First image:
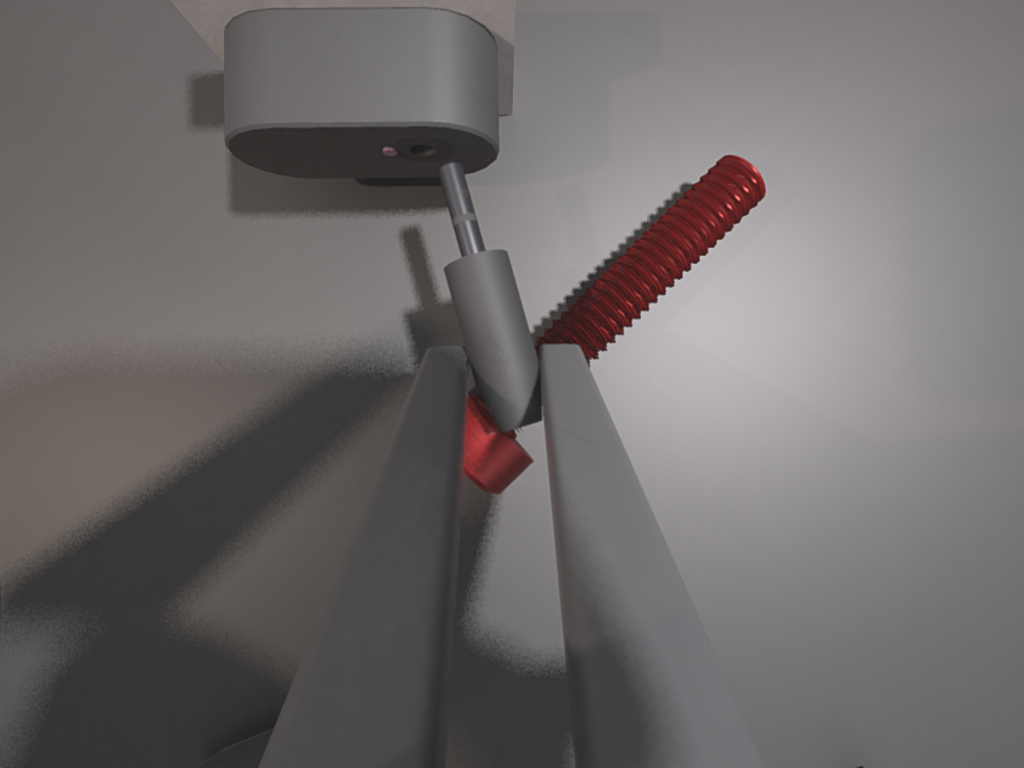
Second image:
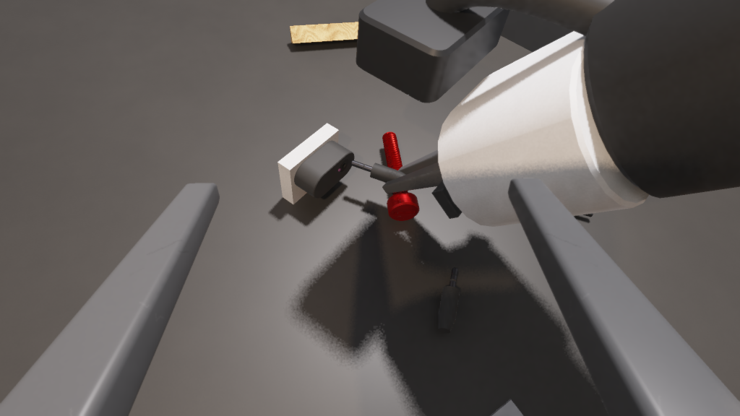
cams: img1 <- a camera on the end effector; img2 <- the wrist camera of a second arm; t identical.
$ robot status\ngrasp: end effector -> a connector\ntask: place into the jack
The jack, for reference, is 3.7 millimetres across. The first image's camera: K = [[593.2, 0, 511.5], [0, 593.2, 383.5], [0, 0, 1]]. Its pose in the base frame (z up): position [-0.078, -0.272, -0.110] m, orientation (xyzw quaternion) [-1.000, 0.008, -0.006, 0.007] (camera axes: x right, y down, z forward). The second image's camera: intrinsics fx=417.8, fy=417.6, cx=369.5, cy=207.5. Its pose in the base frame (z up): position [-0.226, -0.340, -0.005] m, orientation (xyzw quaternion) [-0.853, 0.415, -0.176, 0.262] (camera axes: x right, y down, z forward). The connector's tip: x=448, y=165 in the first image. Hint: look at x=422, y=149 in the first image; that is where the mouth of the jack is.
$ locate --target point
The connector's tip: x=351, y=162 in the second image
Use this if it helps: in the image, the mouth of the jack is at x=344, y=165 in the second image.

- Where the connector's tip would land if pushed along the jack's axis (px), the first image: x=448, y=145
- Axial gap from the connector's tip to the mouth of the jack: 3 mm
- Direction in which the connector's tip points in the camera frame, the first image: [-0.27, -0.96, 0.02]
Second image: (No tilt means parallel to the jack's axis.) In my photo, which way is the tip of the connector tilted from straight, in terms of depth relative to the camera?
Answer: Toward the camera
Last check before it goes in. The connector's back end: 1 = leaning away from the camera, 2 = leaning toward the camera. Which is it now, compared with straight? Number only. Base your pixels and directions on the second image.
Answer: 1
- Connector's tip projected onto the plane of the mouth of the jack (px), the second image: x=348, y=160
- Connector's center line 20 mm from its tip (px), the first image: x=487, y=303
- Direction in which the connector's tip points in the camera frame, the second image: [-0.93, -0.34, 0.17]
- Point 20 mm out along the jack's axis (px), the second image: x=370, y=181
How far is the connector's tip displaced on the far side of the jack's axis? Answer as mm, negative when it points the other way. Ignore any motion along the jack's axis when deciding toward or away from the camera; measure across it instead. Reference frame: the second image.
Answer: 1
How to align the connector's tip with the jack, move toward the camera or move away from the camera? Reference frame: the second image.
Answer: Toward
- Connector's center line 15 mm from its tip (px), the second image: x=374, y=170
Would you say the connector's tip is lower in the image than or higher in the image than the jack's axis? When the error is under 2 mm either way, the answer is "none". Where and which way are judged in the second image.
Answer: Higher
